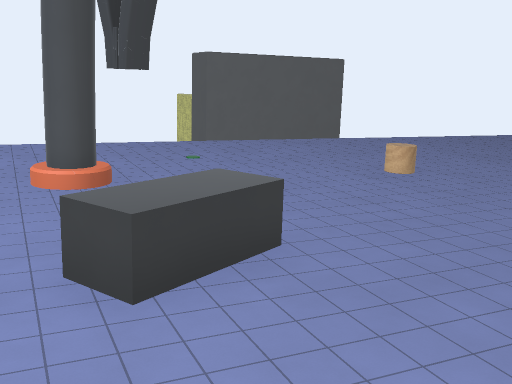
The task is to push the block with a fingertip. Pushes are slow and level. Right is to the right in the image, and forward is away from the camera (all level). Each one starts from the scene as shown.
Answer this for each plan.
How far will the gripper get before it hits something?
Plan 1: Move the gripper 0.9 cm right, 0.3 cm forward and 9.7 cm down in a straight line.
About 7.7 cm
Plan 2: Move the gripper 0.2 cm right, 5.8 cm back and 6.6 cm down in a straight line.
All the way
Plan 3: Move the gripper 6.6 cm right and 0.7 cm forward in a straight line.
All the way
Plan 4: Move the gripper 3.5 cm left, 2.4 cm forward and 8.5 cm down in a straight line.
All the way
